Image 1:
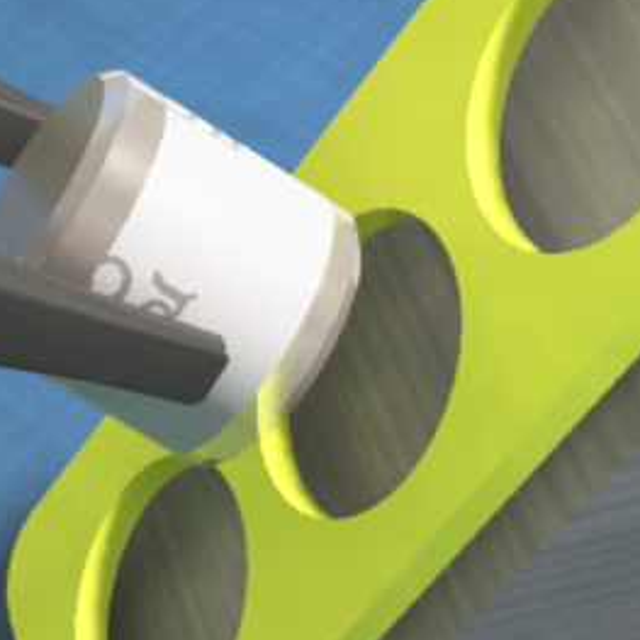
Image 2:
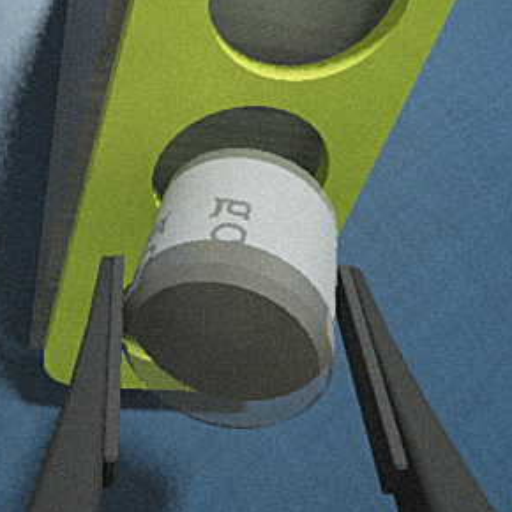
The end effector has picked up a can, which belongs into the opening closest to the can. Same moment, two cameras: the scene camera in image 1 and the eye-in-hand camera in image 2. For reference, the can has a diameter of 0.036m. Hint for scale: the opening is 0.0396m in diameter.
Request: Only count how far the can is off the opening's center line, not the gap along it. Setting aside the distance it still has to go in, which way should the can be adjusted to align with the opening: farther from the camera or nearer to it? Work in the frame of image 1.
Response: Nearer

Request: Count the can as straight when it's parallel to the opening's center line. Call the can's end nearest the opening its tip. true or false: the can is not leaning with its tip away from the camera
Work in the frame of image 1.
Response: true

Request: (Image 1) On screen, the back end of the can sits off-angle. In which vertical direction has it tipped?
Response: Up

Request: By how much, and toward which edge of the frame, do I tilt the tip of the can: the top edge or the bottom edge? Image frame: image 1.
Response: 14° toward the top edge

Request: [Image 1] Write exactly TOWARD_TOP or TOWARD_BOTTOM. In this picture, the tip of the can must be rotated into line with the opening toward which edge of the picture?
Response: TOWARD_TOP
